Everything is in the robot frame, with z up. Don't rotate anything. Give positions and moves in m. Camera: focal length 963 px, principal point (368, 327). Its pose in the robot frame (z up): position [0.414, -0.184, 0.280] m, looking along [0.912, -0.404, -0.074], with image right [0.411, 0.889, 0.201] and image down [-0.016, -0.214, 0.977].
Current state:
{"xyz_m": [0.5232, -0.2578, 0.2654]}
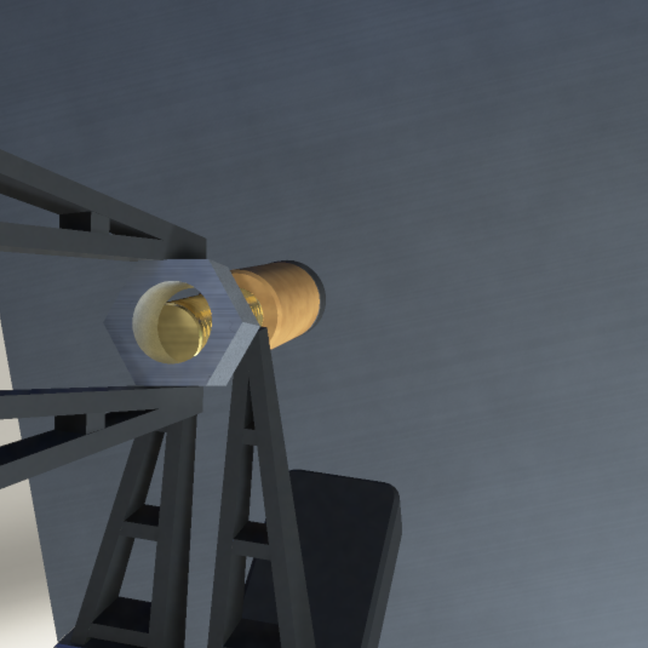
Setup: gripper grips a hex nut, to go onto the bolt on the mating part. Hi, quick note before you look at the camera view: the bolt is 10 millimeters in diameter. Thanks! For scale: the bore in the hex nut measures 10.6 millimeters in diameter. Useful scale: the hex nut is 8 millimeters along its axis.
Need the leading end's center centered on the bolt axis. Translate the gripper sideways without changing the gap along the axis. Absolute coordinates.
[0.5221, -0.2630, 0.2661]
